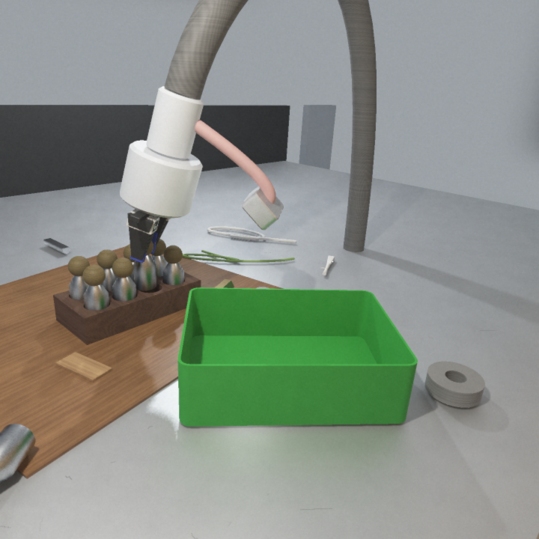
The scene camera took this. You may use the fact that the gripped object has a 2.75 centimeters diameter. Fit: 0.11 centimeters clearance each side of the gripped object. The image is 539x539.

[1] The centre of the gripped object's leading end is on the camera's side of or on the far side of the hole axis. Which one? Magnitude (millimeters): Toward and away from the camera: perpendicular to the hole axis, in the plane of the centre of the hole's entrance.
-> Hard to tell from this view: somewhere between 8.0 mm to the camera's side and 6.0 mm to the far side. I'd look again from closer, or from another side.
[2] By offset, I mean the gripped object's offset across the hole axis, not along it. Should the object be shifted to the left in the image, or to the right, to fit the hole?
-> It should be shifted to the right.
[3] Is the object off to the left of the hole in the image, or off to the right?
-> It's off to the left.
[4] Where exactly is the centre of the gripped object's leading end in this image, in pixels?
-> [145, 286]
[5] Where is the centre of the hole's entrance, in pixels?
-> [150, 287]
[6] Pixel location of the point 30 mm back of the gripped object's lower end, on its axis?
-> [144, 264]
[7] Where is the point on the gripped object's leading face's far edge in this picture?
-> [145, 281]
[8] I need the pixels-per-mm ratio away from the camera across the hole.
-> 0.3
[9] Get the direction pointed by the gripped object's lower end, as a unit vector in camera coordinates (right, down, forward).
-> [-0.05, 0.90, 0.42]
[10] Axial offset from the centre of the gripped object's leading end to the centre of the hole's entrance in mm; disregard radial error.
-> 2.1 mm
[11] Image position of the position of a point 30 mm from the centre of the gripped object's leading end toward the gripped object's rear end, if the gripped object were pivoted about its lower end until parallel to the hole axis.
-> [144, 264]
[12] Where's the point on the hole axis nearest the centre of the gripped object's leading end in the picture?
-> [150, 286]
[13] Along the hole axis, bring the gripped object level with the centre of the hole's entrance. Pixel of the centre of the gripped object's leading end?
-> [145, 287]
